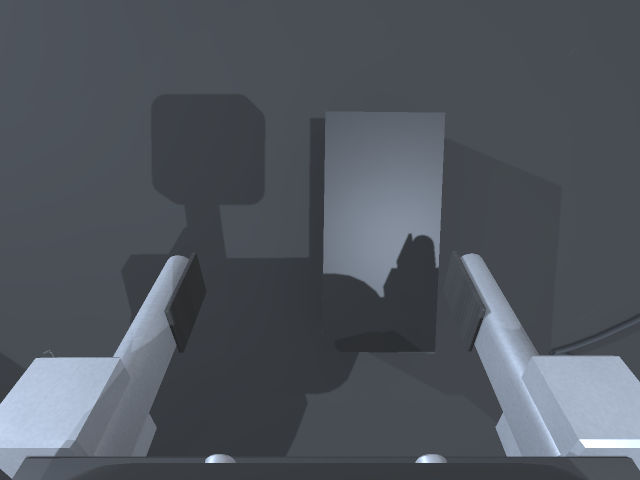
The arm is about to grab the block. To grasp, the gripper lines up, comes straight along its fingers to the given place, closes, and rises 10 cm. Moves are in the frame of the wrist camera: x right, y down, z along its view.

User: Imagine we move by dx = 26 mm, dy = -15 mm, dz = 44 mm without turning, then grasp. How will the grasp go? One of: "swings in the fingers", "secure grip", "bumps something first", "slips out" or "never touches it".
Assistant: secure grip
